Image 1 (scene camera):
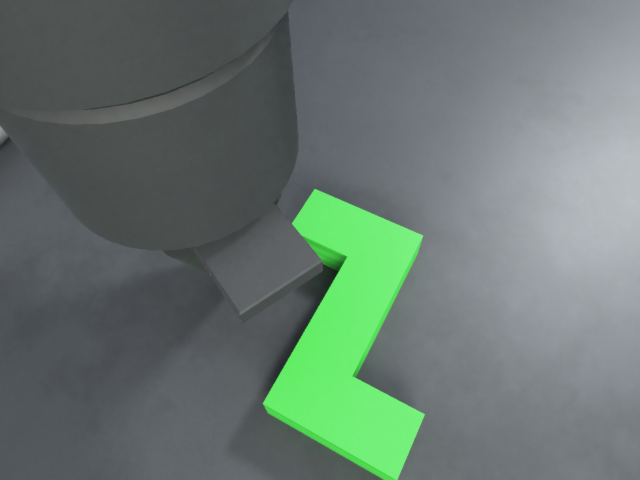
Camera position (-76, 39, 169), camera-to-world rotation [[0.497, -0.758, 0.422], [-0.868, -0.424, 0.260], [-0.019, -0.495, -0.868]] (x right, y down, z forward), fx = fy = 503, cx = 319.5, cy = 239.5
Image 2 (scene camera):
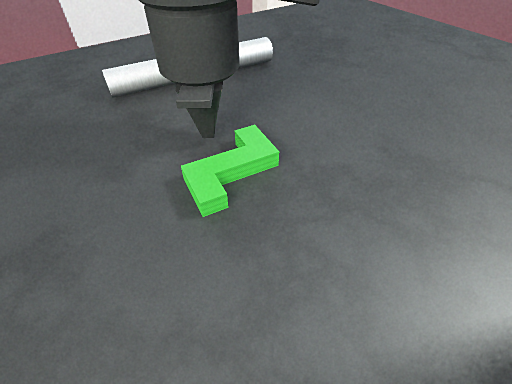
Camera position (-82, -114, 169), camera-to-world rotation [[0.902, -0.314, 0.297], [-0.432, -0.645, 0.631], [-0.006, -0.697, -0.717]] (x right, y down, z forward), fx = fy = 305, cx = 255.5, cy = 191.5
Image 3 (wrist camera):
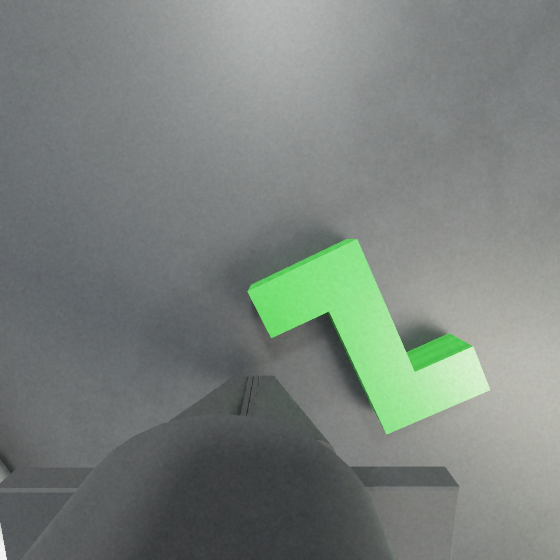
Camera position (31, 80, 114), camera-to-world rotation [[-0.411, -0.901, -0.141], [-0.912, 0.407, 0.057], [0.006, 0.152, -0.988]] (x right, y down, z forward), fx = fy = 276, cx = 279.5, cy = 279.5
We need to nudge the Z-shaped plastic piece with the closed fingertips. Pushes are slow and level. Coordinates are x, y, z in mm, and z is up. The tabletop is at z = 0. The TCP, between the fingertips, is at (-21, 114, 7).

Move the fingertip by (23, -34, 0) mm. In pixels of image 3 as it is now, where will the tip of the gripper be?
(307, 305)

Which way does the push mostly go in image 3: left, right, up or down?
up

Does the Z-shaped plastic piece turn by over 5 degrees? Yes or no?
Yes
